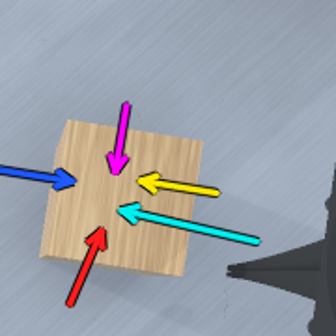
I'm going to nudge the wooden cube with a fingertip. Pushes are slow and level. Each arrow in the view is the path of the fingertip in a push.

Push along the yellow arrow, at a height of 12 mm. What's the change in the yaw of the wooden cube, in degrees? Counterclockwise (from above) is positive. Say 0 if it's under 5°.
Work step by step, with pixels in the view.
The push goes from (216, 193) to (141, 180).
In the view, it goes mostly left.
The center of mass is at (112, 206). Projected to the push's height, it's at (106, 209).
The push's line passes above the center of mass.
Pushing left, above the center of mass, turns it counterclockwise.
Answer: 15
